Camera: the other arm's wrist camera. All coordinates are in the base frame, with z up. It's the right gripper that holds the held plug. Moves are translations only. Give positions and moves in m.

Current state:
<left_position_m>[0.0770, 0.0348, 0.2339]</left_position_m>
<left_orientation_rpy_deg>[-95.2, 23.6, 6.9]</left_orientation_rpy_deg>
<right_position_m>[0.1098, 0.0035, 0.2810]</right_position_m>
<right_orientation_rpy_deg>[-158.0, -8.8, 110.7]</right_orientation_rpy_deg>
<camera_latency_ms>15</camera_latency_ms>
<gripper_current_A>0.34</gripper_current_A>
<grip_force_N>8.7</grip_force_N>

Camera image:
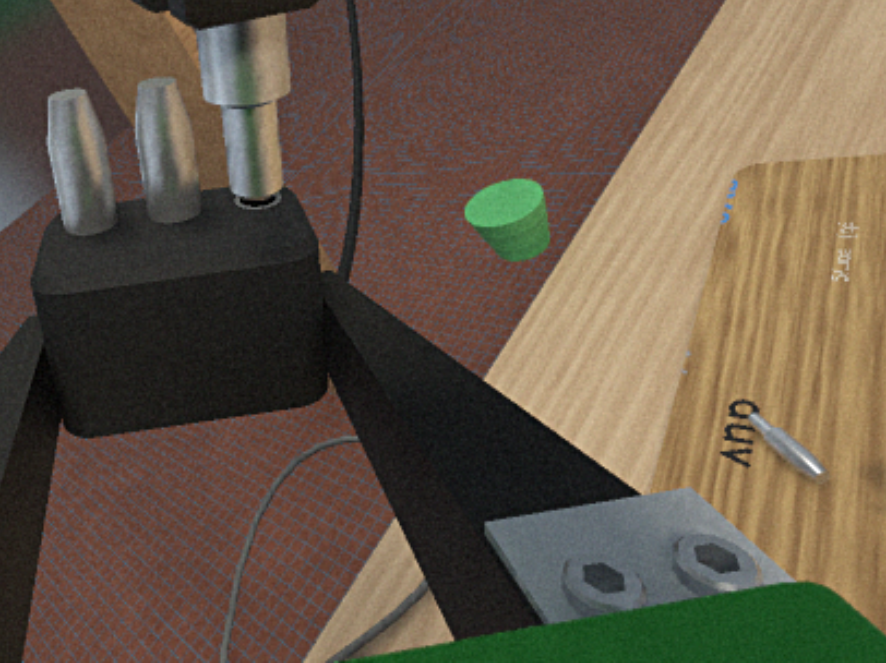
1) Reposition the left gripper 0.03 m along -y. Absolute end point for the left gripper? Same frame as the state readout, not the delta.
[0.0770, 0.0048, 0.2339]
